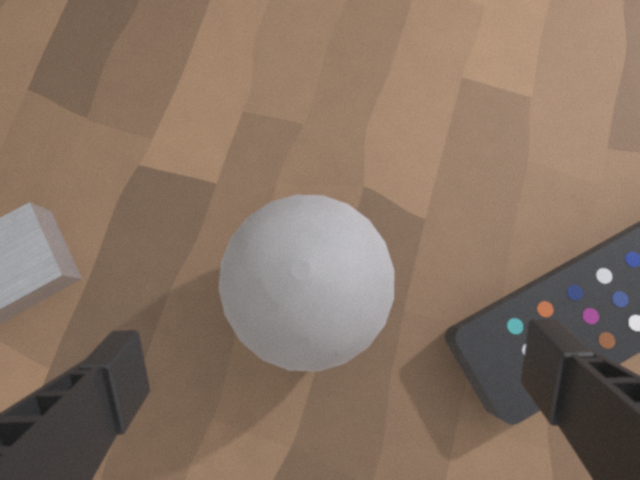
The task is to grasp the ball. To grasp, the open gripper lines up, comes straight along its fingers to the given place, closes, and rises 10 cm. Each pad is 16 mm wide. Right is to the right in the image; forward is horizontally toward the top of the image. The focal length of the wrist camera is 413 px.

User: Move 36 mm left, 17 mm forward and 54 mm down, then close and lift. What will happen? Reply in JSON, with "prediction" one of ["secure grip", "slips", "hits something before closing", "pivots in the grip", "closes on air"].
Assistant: {"prediction": "hits something before closing"}

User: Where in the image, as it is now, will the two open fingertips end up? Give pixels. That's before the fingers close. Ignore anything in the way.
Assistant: [120, 305] and [364, 298]

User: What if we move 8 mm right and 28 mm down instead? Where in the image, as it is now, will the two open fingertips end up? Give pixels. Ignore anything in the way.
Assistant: [207, 354] and [508, 346]

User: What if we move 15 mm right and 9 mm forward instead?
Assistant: [203, 326] and [577, 316]
